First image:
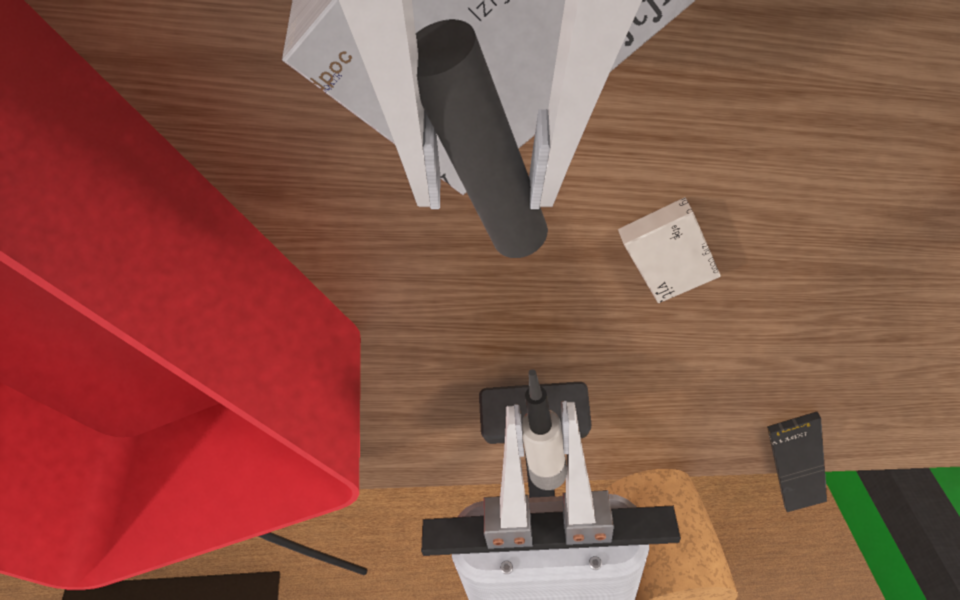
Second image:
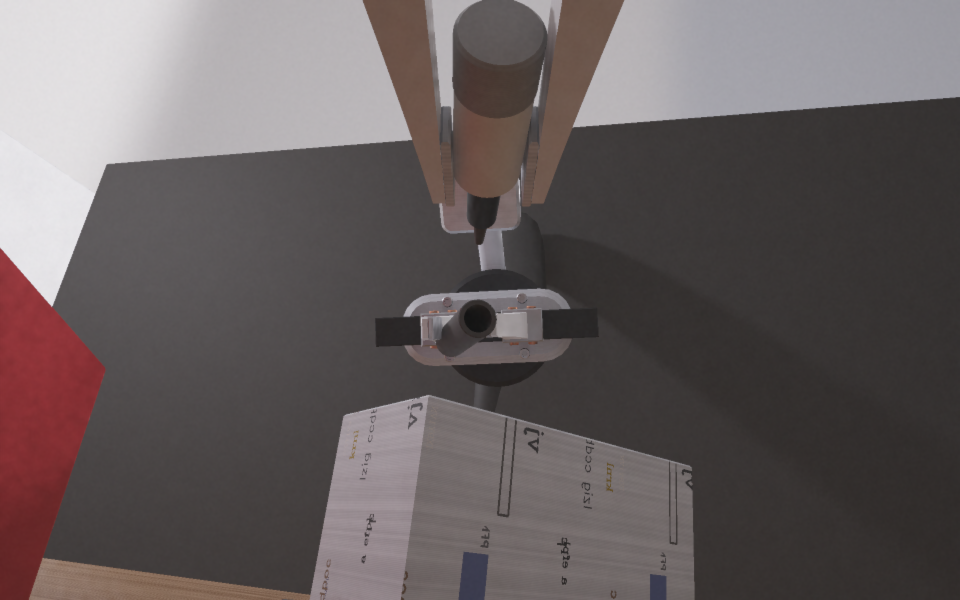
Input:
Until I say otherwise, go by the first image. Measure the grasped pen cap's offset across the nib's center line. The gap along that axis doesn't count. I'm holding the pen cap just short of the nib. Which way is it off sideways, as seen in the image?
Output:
Right.

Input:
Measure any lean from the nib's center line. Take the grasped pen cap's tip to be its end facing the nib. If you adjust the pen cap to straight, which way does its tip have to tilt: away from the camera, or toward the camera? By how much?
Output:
Toward the camera, 8.8 degrees

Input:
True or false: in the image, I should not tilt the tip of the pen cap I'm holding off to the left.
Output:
False

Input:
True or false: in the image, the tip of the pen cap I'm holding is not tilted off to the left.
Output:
True

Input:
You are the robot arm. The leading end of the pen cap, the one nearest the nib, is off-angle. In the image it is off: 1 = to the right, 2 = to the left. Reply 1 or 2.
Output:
1
